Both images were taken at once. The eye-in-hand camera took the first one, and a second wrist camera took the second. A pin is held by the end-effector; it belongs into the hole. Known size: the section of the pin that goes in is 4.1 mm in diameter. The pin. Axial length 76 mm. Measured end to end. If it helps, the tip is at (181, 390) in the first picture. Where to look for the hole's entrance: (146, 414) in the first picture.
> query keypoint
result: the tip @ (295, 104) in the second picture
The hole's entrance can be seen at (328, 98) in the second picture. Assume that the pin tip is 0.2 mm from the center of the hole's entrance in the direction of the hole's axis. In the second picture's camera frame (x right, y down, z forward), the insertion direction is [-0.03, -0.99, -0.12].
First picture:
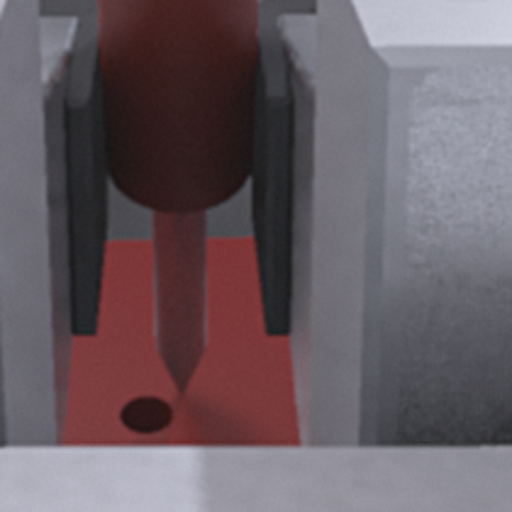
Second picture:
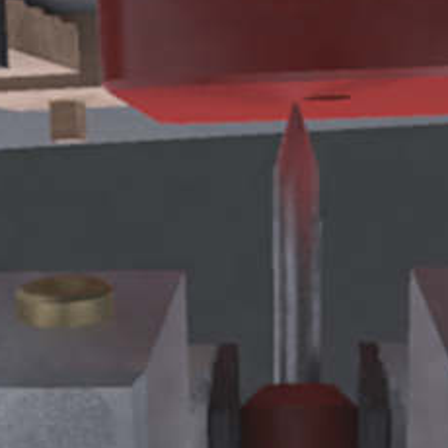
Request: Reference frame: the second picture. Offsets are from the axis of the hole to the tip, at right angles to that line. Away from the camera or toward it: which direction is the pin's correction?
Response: Toward the camera.
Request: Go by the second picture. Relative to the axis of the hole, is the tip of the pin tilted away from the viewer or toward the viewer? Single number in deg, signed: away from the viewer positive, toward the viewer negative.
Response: +12
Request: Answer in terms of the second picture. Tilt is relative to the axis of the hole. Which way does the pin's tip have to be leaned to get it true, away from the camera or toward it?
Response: Toward
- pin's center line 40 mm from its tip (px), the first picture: (178, 22)
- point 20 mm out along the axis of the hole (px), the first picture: (136, 214)
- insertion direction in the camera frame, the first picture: [0.04, 0.88, 0.47]
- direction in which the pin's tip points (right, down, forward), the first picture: [0.02, 0.77, 0.64]
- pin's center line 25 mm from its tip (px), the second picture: (298, 381)
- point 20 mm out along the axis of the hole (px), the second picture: (334, 324)
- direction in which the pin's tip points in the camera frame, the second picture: [-0.01, -1.00, 0.09]
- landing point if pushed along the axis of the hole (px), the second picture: (295, 101)
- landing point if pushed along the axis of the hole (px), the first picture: (181, 392)
